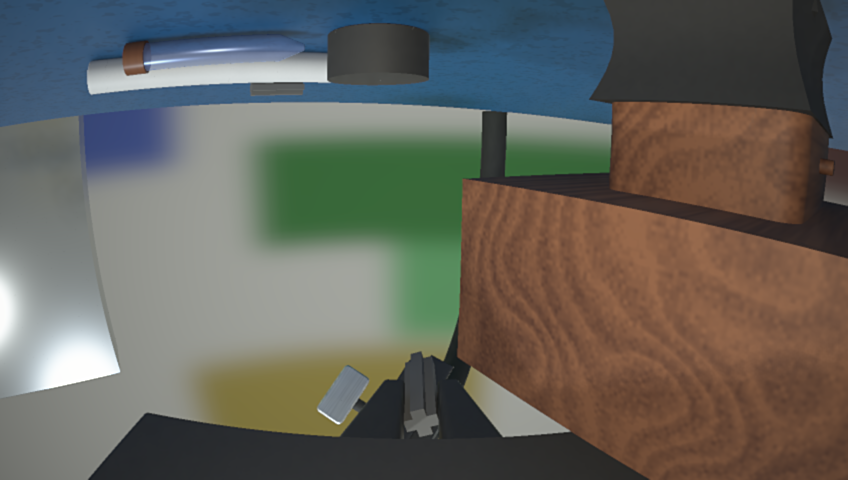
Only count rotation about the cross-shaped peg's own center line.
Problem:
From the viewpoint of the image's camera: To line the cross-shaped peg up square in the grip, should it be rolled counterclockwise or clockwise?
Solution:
clockwise
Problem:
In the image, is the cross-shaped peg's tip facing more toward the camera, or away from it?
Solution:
away
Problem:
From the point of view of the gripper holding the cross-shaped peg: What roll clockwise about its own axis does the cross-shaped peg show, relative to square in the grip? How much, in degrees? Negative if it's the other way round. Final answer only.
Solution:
-16
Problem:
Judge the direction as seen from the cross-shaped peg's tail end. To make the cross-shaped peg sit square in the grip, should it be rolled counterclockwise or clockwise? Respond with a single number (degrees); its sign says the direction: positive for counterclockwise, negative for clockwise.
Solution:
-16
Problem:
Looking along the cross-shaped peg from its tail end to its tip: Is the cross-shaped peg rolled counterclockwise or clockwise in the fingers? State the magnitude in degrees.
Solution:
16° counterclockwise
